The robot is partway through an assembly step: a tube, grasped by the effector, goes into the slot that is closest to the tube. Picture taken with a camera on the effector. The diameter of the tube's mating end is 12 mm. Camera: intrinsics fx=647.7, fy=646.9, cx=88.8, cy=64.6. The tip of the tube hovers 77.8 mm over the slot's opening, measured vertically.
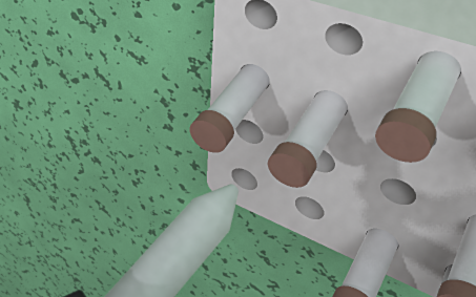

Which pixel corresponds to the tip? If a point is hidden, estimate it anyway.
(233, 188)

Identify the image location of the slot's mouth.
(343, 39)

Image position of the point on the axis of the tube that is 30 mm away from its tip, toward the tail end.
(163, 268)

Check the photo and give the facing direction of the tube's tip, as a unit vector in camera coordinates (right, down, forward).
[0.67, -0.56, 0.48]

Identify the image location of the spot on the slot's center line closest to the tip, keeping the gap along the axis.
(238, 192)

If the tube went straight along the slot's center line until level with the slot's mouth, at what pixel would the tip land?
(340, 36)

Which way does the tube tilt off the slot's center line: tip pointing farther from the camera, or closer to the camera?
closer

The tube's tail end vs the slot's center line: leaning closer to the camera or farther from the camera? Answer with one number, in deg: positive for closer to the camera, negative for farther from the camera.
-6

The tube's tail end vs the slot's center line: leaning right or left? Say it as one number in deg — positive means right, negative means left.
-5

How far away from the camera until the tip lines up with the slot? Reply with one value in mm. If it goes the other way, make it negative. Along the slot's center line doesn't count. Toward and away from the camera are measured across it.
0.5

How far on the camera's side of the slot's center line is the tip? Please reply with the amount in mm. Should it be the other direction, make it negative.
0.5
